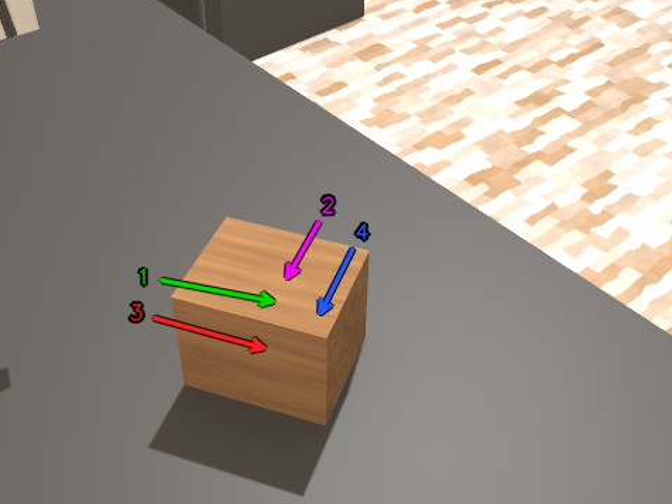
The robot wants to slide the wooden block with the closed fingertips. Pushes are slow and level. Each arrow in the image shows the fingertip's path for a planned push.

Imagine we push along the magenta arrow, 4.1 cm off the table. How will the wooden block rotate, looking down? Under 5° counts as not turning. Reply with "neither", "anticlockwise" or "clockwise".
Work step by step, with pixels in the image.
The push goes from (318, 222) to (287, 277).
In the image, it goes mostly down.
The center of mass is at (275, 318). Projected to the push's height, it's at (274, 301).
The push's line passes through the center of mass.
Pushing down, through the center of mass, slides it with almost no turn.
Answer: neither
